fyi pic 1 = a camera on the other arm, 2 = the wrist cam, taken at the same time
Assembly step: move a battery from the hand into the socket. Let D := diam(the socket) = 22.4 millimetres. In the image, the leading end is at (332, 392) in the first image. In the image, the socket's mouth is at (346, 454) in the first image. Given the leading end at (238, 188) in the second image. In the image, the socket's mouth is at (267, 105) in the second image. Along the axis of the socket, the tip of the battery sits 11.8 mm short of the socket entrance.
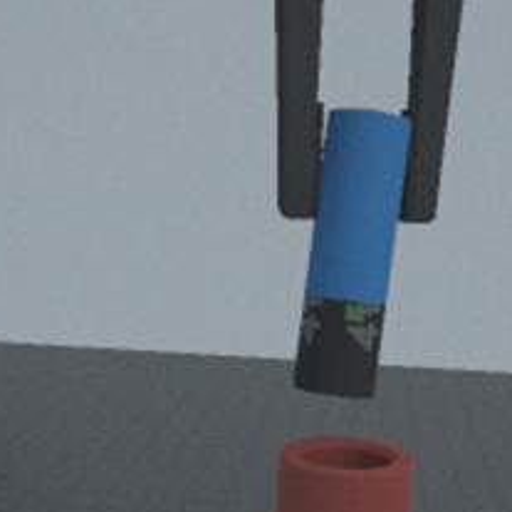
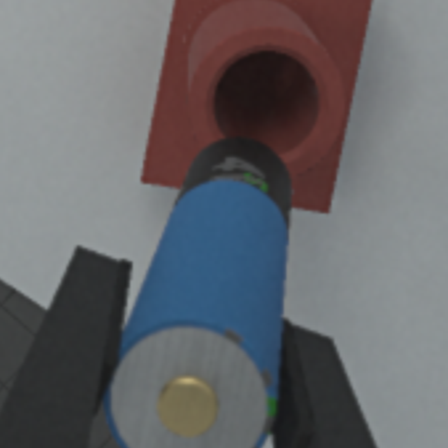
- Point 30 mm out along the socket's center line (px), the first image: (352, 331)
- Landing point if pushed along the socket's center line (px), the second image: (235, 169)
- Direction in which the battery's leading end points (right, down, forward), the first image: [-0.13, 0.99, 0.05]
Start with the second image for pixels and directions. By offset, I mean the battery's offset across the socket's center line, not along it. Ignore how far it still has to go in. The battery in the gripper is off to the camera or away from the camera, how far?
Away from the camera, 11 mm.
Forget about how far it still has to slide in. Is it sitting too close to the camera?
No
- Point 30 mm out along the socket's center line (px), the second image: (281, 148)
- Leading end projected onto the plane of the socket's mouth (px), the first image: (330, 437)
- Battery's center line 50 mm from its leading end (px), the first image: (359, 195)
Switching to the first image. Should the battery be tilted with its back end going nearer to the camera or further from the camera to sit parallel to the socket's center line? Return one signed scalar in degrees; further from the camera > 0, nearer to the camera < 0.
-7
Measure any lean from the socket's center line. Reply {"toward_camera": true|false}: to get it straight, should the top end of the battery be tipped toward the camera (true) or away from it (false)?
{"toward_camera": true}
